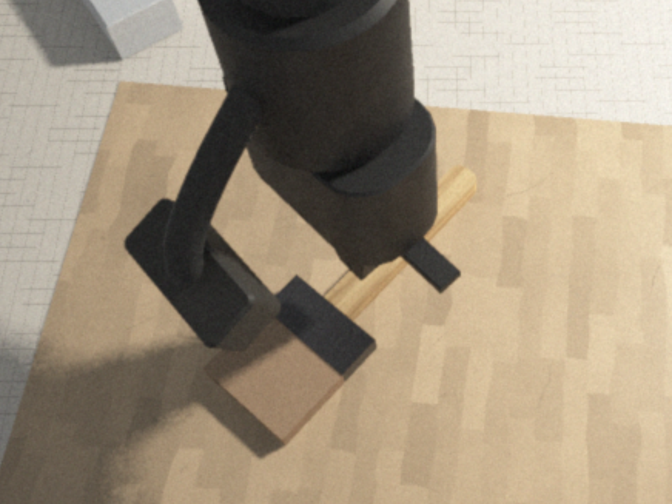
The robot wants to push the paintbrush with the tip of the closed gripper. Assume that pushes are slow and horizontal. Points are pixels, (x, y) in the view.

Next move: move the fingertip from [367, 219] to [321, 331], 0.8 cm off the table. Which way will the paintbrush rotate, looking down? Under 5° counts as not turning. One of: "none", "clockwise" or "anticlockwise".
none
